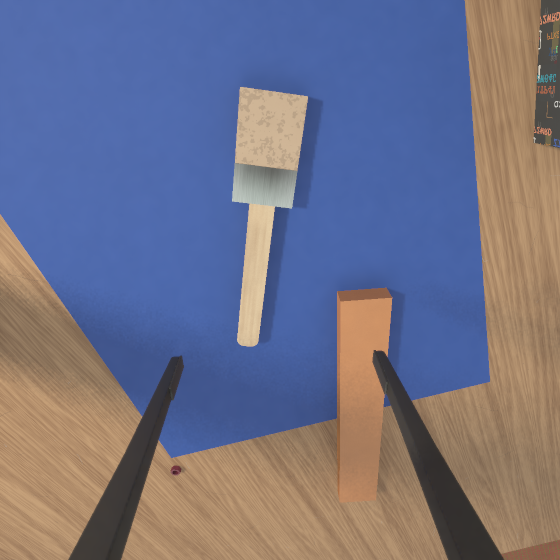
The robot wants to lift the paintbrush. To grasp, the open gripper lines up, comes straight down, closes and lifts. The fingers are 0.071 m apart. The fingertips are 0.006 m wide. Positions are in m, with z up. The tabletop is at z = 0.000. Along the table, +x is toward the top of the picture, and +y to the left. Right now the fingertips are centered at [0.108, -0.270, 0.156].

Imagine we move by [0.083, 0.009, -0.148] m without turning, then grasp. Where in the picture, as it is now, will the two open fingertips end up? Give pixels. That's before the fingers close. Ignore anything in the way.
[203, 100] and [316, 98]

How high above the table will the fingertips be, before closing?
0.008 m

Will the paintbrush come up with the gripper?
Yes.
